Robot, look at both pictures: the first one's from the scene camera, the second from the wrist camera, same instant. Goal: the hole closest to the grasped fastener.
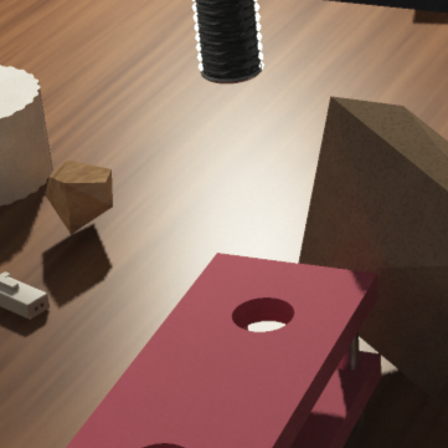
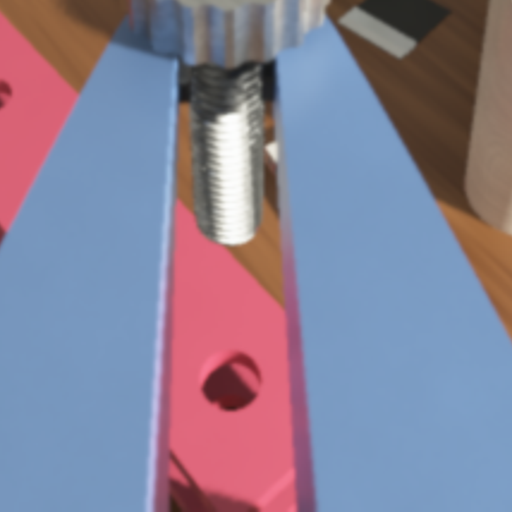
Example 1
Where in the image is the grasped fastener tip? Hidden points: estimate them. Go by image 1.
(231, 71)

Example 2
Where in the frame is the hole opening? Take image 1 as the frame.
(263, 314)

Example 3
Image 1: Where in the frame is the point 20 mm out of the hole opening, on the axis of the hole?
(255, 228)

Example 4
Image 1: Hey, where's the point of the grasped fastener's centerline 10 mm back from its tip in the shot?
(227, 20)

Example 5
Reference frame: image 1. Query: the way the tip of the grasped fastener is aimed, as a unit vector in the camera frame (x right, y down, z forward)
[0.08, 0.84, 0.53]

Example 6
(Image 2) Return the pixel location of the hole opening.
(230, 379)

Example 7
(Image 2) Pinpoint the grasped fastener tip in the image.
(228, 217)

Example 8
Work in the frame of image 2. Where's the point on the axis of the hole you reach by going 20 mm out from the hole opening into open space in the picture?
(230, 329)

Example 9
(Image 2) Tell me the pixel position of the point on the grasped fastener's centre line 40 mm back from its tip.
(225, 54)

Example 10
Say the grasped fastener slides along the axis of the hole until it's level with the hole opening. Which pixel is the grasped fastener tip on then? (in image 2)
(230, 370)

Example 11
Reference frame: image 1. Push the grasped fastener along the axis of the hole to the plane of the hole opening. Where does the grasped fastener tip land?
(254, 317)

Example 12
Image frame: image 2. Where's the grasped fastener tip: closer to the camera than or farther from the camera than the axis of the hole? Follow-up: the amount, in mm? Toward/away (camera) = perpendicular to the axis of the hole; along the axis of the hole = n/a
Farther, 2.0 mm

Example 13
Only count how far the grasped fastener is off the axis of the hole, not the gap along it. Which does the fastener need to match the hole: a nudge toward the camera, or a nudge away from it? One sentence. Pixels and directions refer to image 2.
It needs a nudge toward the camera.
